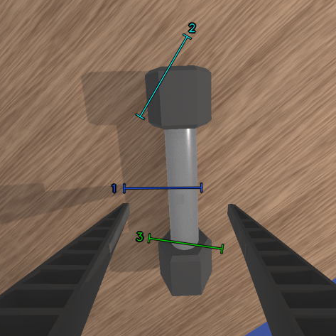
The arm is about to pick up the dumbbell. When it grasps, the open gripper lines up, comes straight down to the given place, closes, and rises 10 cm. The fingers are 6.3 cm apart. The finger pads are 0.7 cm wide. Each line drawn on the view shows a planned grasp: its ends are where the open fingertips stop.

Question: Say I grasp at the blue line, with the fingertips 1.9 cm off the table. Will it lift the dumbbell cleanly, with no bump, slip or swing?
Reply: Yes.
